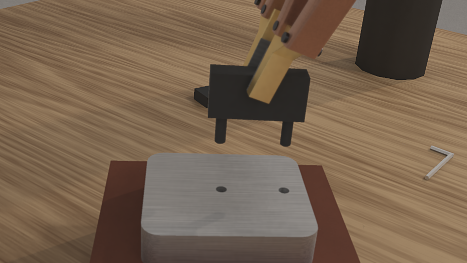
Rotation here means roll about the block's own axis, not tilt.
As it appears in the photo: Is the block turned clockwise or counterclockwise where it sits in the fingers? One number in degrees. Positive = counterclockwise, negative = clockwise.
-7.5
